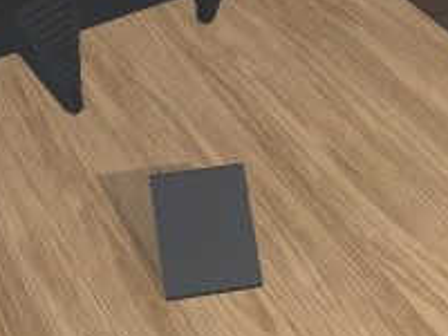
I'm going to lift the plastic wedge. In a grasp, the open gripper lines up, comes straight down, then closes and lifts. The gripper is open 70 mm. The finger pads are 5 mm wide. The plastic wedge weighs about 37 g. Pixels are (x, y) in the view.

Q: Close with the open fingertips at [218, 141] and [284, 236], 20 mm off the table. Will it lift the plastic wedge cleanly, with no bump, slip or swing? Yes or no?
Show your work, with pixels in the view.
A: Way in: clear.
The fingers overlap it by 10 mm from their tips.
They meet a corner or a slope.
That's too steep for friction to hold.
Answer: No
